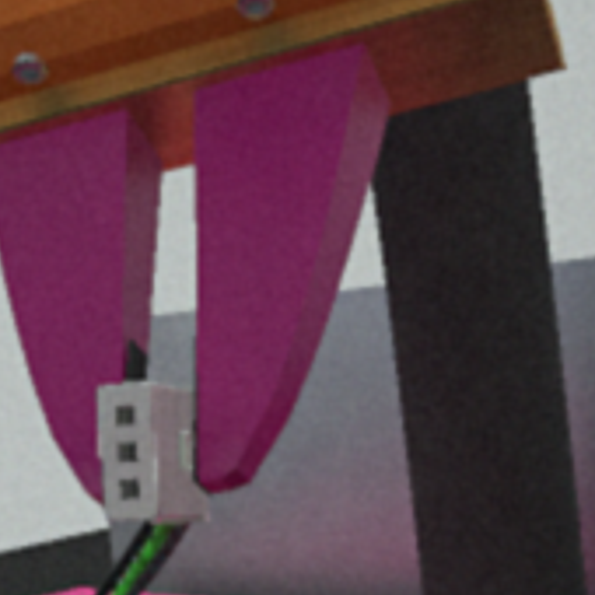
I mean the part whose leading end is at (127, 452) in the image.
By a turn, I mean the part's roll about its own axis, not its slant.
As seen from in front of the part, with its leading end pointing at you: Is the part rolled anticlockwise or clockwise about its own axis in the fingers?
Clockwise
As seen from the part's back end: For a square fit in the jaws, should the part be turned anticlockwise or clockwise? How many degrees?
Clockwise, 5°
